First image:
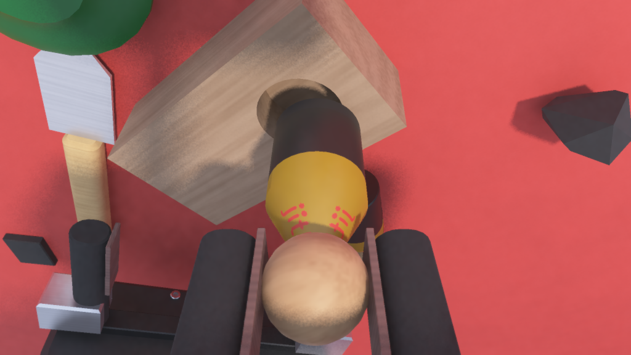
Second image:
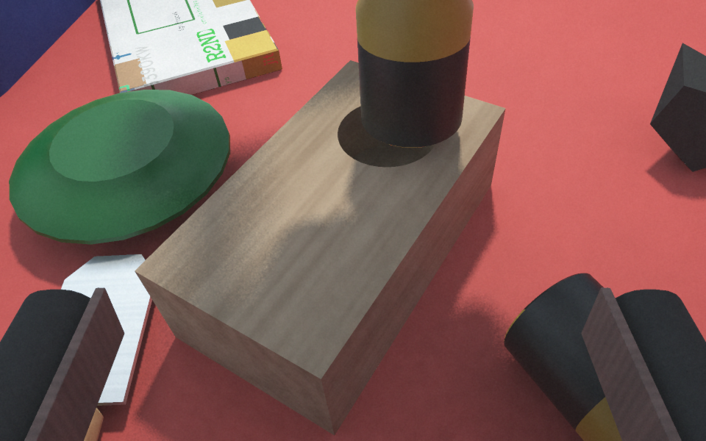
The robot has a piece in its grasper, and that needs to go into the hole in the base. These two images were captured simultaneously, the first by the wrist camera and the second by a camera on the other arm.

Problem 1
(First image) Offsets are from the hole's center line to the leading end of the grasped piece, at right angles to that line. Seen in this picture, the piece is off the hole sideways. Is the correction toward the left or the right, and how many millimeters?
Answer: Toward the left, 5.8 mm

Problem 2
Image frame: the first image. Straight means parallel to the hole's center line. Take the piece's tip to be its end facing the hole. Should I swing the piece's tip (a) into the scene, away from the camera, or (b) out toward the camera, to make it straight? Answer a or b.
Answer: b

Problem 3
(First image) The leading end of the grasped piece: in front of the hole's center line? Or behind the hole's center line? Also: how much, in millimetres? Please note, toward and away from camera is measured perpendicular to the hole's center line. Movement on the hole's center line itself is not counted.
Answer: behind, 2.3 mm

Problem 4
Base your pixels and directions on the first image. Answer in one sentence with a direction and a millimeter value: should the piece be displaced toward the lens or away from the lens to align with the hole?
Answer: It should be displaced 2.3 mm toward the lens.
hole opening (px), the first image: [300, 115]
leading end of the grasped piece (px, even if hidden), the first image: [317, 133]
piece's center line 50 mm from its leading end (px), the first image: [315, 273]
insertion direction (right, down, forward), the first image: [0.04, -0.75, 0.66]
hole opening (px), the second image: [387, 131]
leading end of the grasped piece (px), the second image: [411, 117]
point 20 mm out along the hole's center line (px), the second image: [386, 68]
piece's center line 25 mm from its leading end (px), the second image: [413, 27]
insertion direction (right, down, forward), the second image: [0.06, 0.64, 0.76]
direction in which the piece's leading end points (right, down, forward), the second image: [0.05, 0.70, 0.71]
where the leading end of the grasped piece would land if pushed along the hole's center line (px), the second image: [410, 132]
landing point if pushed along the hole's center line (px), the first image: [318, 122]
